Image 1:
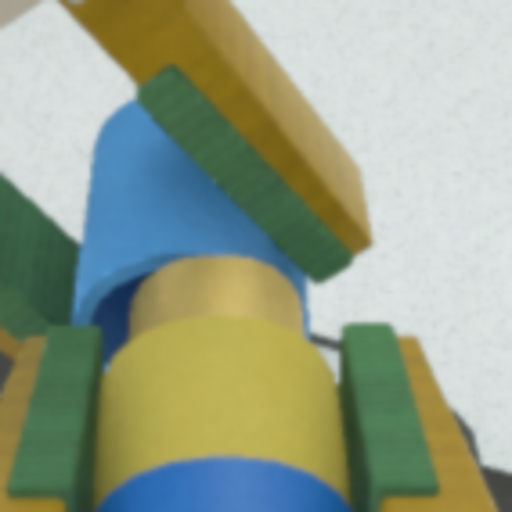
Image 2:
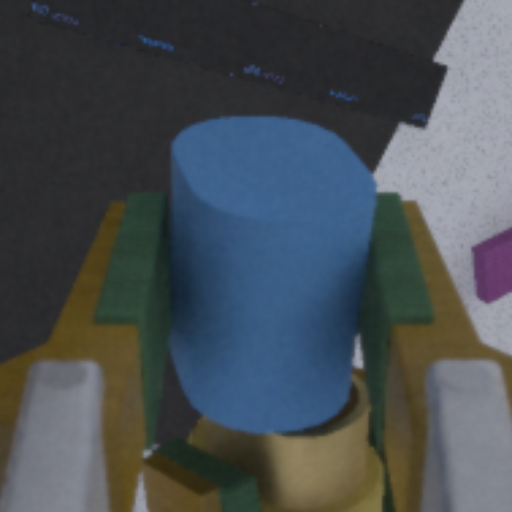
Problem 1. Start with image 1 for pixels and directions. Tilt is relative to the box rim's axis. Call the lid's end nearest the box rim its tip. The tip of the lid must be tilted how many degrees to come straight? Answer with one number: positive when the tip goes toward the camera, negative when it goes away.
+4°
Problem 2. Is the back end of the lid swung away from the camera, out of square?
No
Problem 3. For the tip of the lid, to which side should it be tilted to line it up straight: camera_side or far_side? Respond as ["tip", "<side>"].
["tip", "camera_side"]
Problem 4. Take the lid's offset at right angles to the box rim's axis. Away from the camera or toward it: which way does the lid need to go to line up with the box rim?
toward
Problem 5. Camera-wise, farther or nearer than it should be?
Farther
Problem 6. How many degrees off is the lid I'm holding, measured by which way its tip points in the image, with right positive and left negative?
-2°
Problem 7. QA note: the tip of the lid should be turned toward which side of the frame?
Right
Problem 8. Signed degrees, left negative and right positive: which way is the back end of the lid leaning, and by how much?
+2°
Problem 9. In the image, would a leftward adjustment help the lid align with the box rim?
No
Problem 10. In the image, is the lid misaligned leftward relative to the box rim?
Yes
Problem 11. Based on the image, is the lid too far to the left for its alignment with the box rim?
Yes
